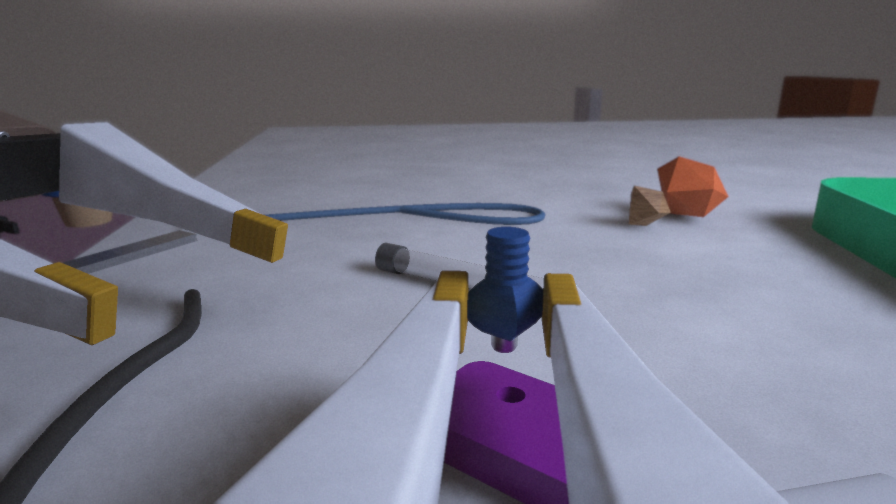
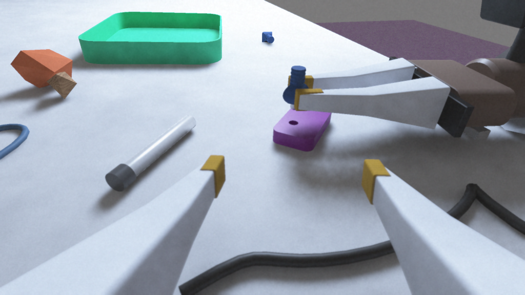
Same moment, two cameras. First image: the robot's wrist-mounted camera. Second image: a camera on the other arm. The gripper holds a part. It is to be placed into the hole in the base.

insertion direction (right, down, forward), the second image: [-0.04, 0.83, 0.55]
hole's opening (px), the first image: (511, 394)
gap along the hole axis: 14 mm
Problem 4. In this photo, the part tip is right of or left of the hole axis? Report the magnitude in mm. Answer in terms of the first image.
left, 2 mm
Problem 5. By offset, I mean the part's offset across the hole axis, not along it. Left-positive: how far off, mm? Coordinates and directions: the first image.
2 mm
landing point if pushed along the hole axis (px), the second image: (293, 124)
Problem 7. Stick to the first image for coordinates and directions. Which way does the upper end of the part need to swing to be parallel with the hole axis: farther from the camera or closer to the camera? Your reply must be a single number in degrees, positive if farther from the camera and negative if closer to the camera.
0
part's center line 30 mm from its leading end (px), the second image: (298, 71)
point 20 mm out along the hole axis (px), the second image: (295, 100)
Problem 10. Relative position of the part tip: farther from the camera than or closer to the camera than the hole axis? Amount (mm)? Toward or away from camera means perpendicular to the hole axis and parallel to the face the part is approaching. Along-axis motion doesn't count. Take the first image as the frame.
farther, 1 mm
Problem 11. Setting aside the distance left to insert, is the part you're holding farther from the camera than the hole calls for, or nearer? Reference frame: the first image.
Farther
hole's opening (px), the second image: (293, 122)
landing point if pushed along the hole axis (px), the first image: (502, 392)
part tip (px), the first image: (503, 347)
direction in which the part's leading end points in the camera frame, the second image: [-0.04, 0.84, 0.54]
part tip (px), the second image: (294, 108)
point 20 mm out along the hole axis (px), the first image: (513, 330)
